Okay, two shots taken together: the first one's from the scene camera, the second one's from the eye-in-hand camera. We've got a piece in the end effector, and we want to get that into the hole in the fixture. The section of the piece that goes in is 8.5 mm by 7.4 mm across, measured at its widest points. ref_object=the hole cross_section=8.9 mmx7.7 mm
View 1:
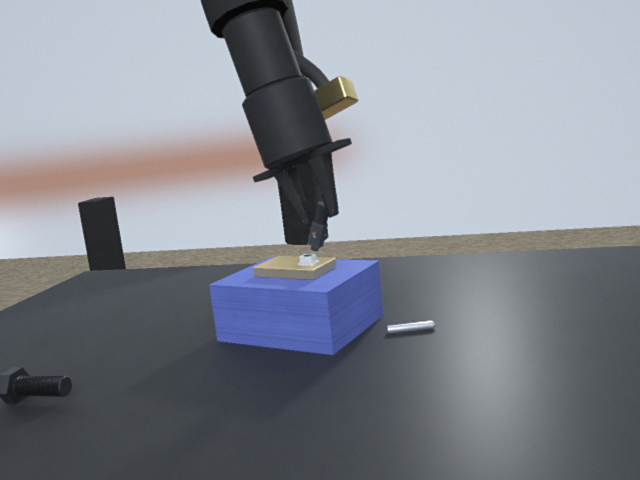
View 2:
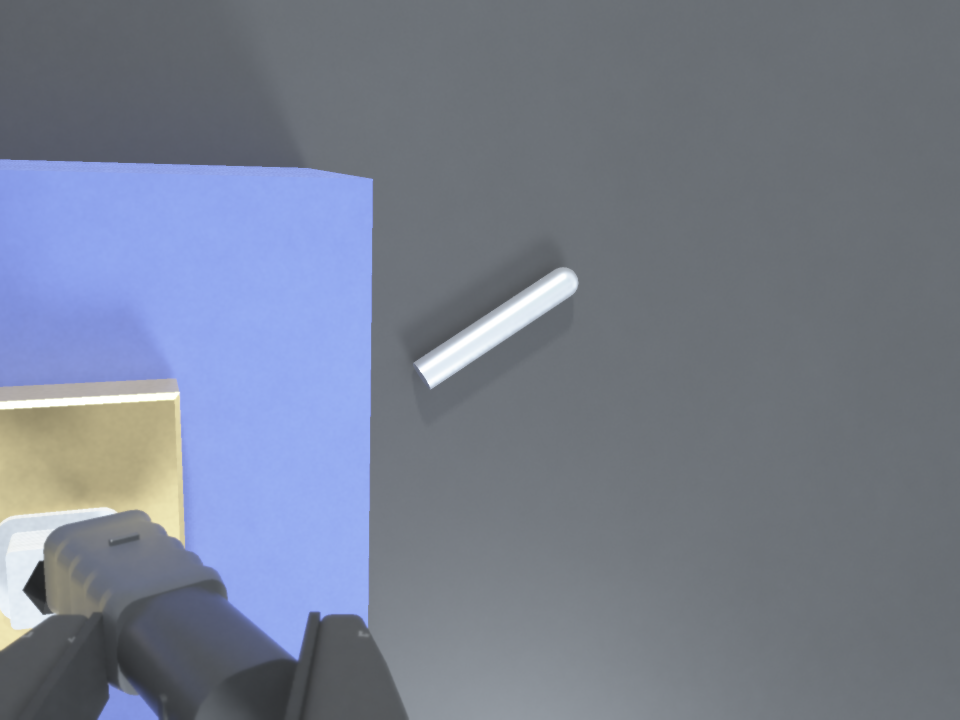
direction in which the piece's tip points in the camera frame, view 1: [-0.20, 0.91, 0.37]
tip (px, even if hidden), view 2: (86, 547)

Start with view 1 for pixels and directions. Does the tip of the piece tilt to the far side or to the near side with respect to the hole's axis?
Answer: far side
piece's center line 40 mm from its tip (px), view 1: (323, 209)

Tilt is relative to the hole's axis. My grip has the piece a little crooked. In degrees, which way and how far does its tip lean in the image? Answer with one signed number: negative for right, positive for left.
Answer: 17°

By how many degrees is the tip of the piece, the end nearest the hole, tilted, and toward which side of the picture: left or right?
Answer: 17° to the left

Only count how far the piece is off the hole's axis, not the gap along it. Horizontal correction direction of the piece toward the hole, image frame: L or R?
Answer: L

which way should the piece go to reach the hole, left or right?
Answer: left
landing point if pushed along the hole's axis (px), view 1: (314, 253)
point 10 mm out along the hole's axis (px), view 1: (306, 244)
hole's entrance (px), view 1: (307, 255)
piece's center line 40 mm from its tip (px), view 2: (229, 690)

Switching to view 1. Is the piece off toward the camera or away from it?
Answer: away
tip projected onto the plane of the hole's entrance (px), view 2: (87, 535)
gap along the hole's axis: 0.0037 m
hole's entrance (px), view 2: (59, 585)
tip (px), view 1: (314, 249)

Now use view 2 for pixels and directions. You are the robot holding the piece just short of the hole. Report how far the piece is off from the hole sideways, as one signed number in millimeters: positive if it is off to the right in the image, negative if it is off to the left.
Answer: +2.7 mm

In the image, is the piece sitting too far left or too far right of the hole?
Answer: Right

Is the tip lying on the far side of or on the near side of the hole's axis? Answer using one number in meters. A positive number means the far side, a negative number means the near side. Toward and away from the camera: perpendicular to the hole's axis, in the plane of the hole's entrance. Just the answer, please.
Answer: -0.0071

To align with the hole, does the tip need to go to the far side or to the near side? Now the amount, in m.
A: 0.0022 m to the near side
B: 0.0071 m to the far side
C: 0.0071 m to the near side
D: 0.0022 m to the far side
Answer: B
